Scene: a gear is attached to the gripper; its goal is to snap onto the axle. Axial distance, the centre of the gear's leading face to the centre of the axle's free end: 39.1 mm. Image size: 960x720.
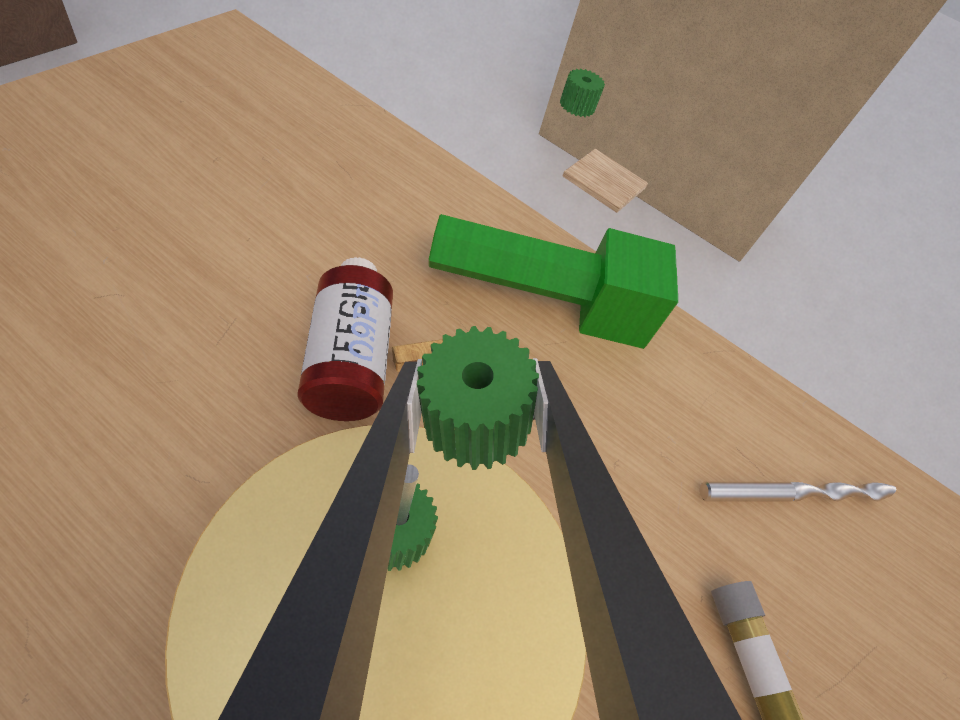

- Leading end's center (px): [477, 419]
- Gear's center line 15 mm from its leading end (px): [477, 390]
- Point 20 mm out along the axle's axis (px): [414, 446]
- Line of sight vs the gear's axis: 27.7 degrees
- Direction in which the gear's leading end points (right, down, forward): [0.00, 0.55, 0.83]
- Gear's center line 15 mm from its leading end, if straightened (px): [489, 390]
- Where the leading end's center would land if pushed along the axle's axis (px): [455, 477]
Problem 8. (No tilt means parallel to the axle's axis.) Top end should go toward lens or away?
away
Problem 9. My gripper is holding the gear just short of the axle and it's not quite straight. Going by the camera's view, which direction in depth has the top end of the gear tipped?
Toward the camera
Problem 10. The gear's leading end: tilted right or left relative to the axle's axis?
Right
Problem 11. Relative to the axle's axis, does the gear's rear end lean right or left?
Left
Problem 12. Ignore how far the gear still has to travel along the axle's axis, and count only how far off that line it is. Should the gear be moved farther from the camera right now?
No
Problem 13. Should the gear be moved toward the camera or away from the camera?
toward the camera
